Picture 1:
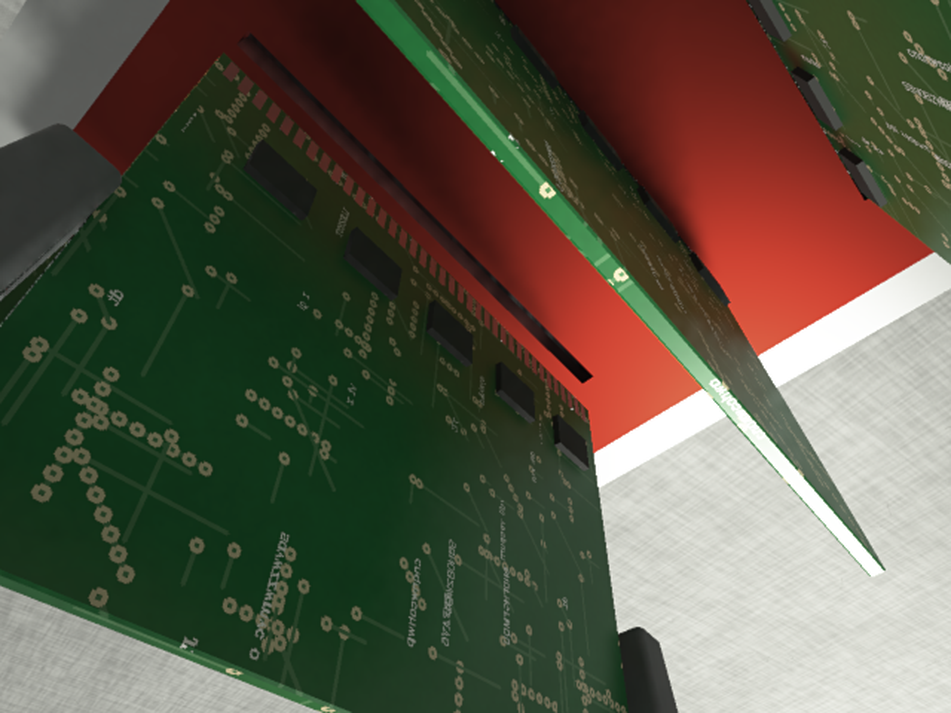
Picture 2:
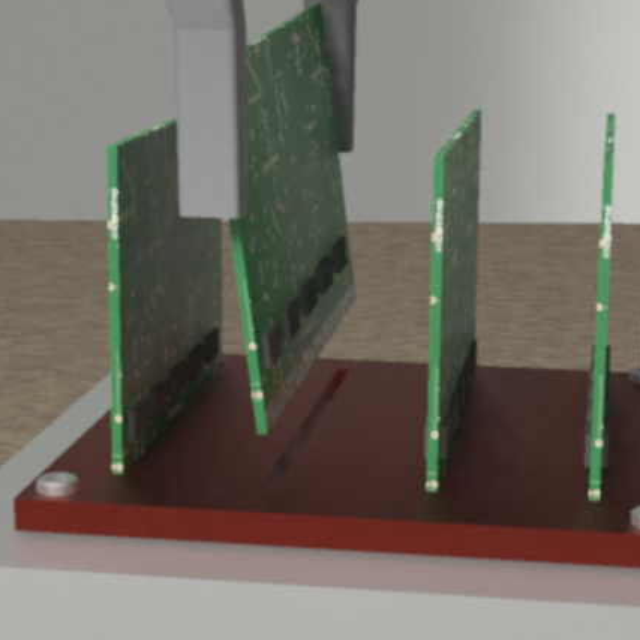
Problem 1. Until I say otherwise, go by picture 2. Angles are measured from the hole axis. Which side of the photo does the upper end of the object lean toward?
The left.
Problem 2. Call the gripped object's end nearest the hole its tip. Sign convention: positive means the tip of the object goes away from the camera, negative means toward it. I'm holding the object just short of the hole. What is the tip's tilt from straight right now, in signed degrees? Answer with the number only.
3.9
